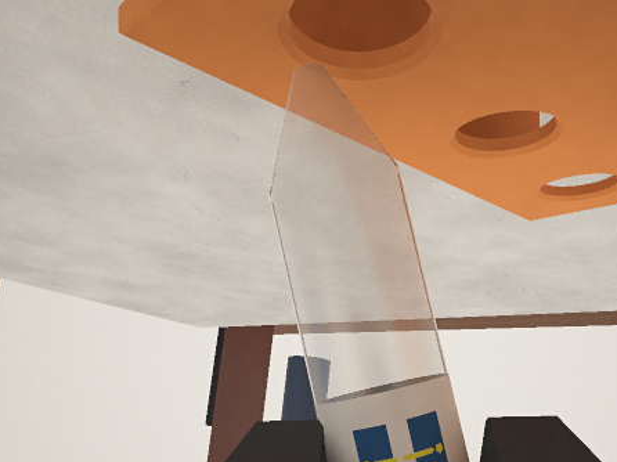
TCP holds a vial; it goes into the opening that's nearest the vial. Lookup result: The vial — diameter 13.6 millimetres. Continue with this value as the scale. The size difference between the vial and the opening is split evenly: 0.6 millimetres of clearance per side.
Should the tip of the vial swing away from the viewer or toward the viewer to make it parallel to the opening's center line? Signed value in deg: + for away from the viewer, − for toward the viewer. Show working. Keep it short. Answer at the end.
If it were straight, the vial would be seen about 60° from end-on
It's seen about 59° from end-on
Its tail end leans 60 - 59 = 1° toward the viewer, so its tip points away from the viewer
Answer: -1

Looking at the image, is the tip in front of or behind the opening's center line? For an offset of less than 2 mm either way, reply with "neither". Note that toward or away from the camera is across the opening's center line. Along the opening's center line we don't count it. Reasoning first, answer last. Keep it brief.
Tip at [308, 72], opening at [360, 36]
Gap along the axis ≈ 3.1 mm
Pushed straight in, it lands at [308, 44]
Its miss has a component of 8.7 px away from the viewer
Scale that way ≈ 5.95 px/mm
Offset = 8.7 / 5.95 = 1.5 mm
Answer: neither

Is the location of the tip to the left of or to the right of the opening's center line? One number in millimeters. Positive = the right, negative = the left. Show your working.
Tip at [308, 72], opening at [360, 36]
Gap along the axis ≈ 3.1 mm
Pushed straight in, it lands at [308, 44]
Its miss has a component of 52.2 px to the left
Scale that way ≈ 9.72 px/mm
Offset = 52.2 / 9.72 = 5.4 mm
Answer: -5.4

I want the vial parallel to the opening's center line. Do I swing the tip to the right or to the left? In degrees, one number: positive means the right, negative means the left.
12

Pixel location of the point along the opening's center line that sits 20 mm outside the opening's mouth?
[364, 230]

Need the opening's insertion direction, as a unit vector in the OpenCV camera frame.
[-0.02, -1.00, 0.05]

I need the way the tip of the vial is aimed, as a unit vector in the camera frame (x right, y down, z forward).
[-0.22, -0.97, 0.06]

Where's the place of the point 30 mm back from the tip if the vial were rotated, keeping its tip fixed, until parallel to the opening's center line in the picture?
[313, 361]
